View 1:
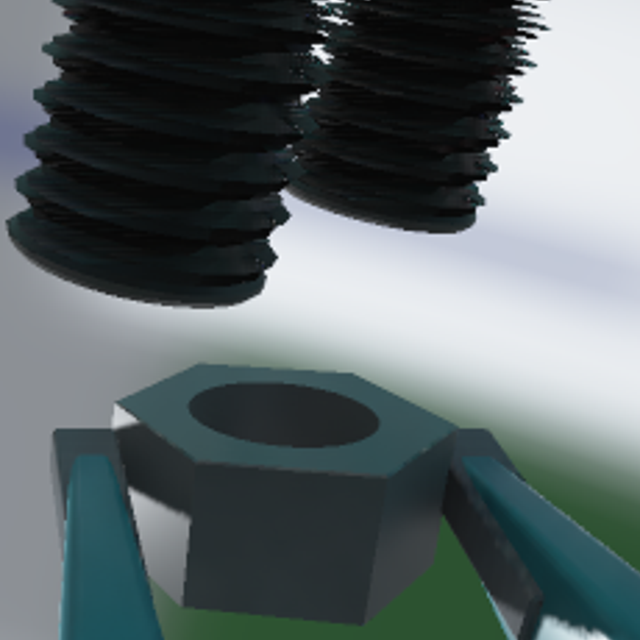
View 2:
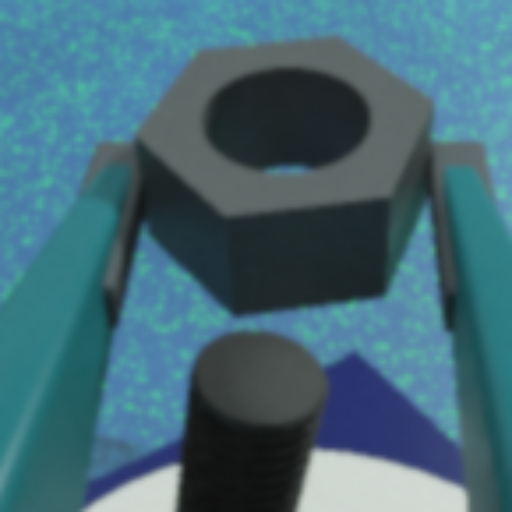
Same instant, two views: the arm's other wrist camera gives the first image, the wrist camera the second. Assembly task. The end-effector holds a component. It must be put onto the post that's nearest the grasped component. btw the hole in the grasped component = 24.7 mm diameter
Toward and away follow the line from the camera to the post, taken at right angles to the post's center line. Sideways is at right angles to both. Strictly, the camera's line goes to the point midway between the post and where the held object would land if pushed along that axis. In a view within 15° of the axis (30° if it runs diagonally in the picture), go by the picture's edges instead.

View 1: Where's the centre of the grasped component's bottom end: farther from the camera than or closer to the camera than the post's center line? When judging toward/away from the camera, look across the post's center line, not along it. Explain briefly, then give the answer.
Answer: View 1: leading end at [282, 412], post at [372, 203]
View 2: leading end at [289, 219], post at [260, 375]
Let g be the gap along the axis, d the offset away from view 1's camera, and s the offset to the right in view 1
s ≈ -2.4 mm
In view 1 it looks 28.8 mm out along the axis: 0.98 g - 0.2 d = 28.8
In view 2 it looks 24.7 mm out along the axis: 0.68 g + 0.66 d - 0.31 s = 24.7
Solving: g = 30.4 mm, d = 5.0 mm
=> Farther

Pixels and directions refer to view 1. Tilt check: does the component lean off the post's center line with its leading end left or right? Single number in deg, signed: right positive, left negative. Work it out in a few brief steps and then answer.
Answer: Leading end at [282, 412]
20 mm back along its center line: [265, 546]
If it were straight, that would be at [240, 540]
The difference has a component of 25.5 px right
At about 7.39 px/mm, that's 25.5 / 7.39 = 3.5 mm
Its tail end leans asin(3.5 / 20) = 10° that way, so its leading end points left
=> -10

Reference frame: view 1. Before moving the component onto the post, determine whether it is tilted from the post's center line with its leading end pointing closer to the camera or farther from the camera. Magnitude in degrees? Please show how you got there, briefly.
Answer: Leading end at [282, 412]
20 mm back along its center line: [265, 546]
If it were straight, that would be at [240, 540]
The difference has a component of 0.6 px closer to the camera
At about 3.19 px/mm, that's 0.6 / 3.19 = 0.2 mm
Its tail end leans asin(0.2 / 20) = 1° that way, so its leading end points farther from the camera
=> Farther, 1 deg

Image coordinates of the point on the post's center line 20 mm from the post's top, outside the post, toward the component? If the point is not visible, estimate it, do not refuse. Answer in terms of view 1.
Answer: [320, 358]

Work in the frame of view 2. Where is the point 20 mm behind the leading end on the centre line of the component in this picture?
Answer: [286, 119]

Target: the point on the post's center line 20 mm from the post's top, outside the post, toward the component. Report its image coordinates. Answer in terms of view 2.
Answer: [275, 290]

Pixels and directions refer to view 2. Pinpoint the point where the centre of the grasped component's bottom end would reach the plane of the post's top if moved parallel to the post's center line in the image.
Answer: [265, 352]

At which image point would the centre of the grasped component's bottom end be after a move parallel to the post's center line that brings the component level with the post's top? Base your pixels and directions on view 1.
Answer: [354, 190]

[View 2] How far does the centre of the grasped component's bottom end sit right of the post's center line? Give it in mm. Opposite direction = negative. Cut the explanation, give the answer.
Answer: 0.1

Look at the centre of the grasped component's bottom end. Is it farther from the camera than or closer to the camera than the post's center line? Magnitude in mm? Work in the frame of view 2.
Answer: Farther, 5.5 mm

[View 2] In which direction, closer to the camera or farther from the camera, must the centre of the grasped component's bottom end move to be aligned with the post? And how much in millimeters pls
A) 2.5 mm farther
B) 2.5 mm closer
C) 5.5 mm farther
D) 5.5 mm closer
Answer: D
